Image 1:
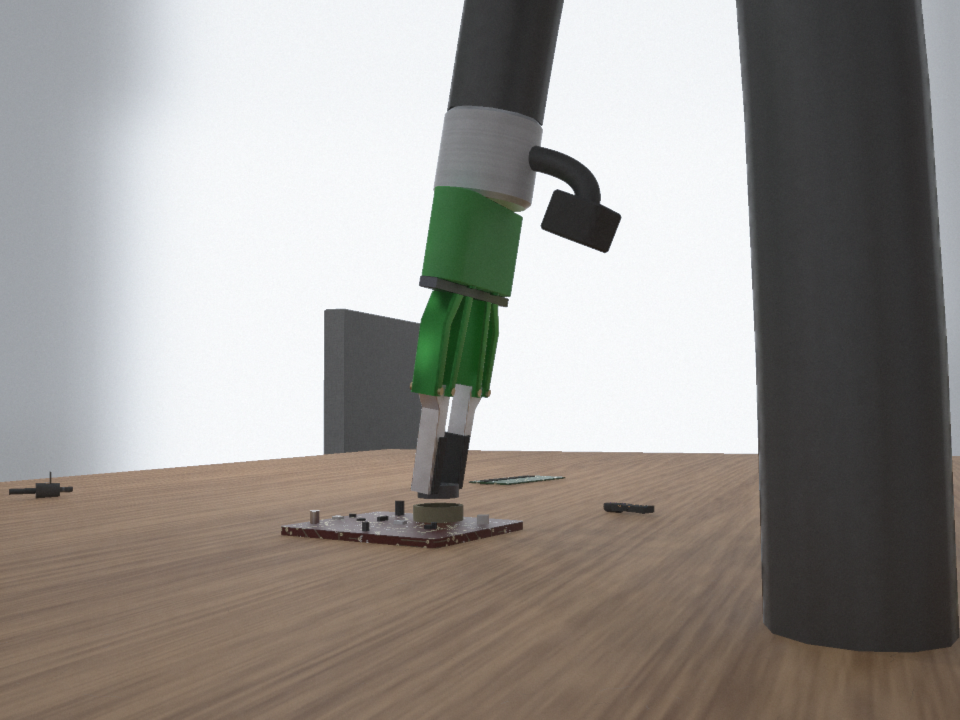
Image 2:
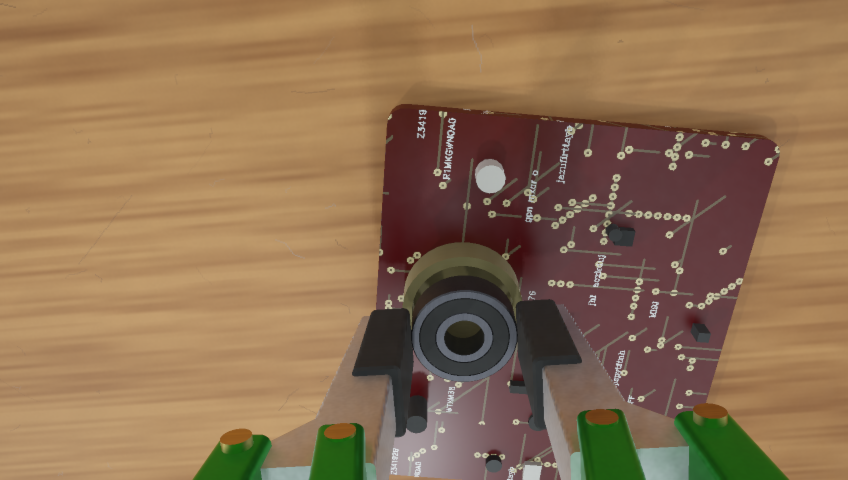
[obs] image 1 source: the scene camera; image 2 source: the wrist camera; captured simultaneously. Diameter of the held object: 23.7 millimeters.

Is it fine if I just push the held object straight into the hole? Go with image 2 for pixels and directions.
Yes. It's lined up and straight, so push it straight in.
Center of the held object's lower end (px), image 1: (438, 497)
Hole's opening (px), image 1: (438, 505)
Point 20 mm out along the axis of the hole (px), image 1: (438, 469)
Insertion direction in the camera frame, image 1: [0.00, 1.00, -0.05]
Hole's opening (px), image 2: (462, 311)
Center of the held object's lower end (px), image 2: (463, 321)
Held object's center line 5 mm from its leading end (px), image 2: (463, 332)
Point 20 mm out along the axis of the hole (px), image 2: (465, 358)
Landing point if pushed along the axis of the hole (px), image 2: (462, 311)
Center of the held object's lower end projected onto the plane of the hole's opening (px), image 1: (438, 505)
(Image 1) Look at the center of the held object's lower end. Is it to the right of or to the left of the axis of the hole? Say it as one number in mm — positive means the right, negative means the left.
0
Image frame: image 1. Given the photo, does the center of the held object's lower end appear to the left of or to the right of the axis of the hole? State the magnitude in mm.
0 mm
